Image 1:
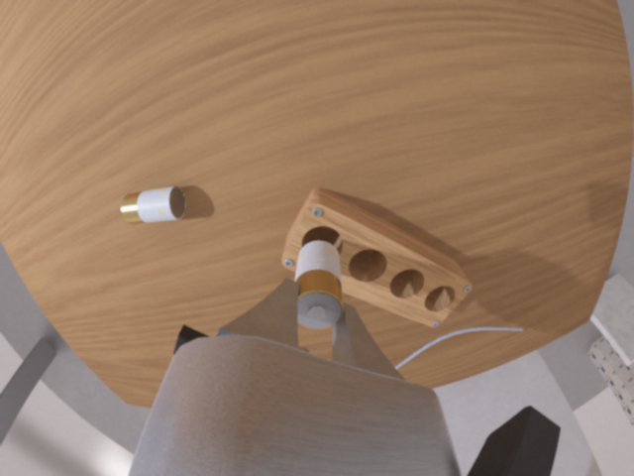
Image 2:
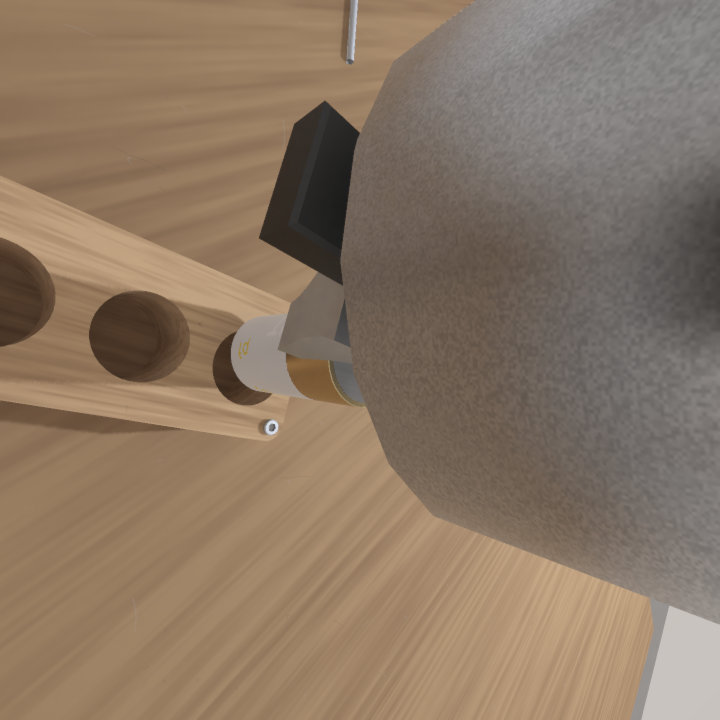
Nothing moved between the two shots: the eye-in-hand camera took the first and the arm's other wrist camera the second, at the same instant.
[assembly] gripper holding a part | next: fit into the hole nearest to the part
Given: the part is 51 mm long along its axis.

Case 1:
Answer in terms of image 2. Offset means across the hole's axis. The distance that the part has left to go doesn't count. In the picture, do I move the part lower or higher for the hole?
Move it lower in the picture.
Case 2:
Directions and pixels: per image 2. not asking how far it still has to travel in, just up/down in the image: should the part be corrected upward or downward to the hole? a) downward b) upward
a
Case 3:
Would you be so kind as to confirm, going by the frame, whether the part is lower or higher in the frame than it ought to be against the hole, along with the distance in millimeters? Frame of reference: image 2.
Higher, 5.0 mm
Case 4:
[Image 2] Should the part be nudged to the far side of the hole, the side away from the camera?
No
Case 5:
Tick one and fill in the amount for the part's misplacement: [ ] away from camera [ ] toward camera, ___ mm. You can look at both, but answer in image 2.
Away from camera, 0.8 mm
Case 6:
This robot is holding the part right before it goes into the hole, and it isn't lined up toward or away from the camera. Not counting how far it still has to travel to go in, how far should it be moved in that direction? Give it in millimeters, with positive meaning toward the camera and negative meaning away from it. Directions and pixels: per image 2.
+0.8 mm
